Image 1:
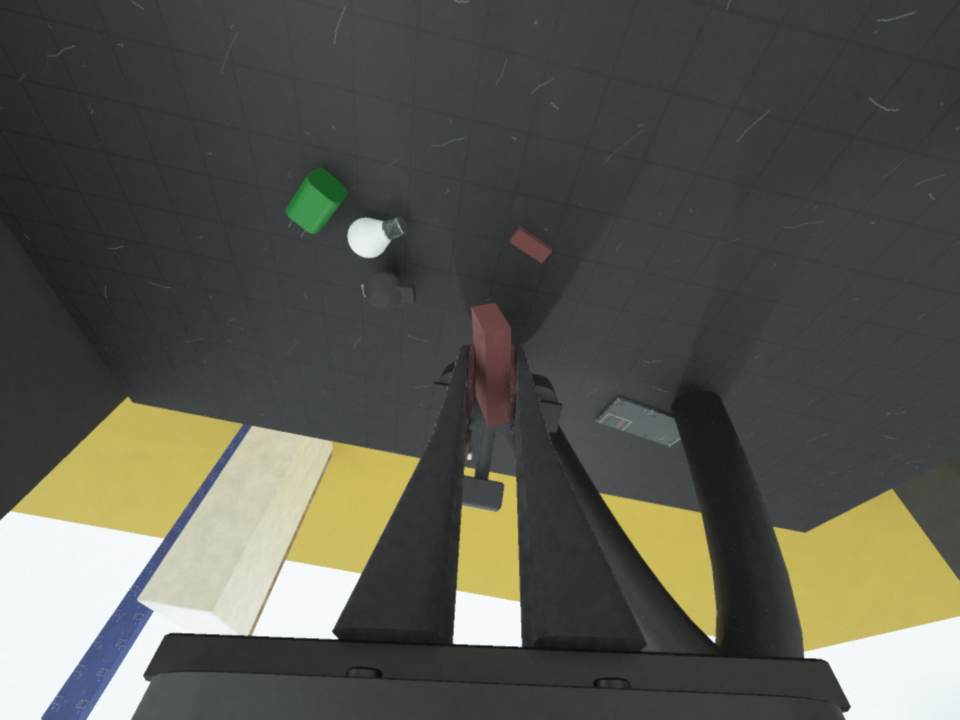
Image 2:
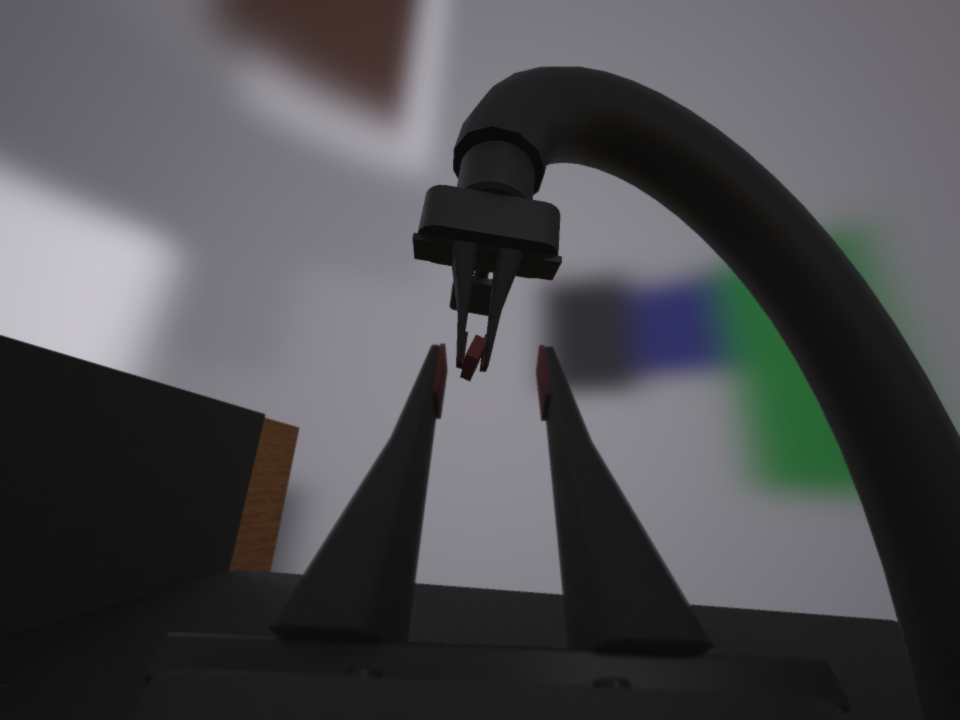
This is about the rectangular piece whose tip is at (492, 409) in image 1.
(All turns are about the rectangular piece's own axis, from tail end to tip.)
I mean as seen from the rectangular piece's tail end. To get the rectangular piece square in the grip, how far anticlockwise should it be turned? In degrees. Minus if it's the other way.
-17
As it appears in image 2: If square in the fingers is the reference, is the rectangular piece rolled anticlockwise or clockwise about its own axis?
clockwise
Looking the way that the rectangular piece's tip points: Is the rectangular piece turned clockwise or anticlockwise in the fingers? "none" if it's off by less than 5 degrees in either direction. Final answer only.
anticlockwise
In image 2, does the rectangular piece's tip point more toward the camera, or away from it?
toward
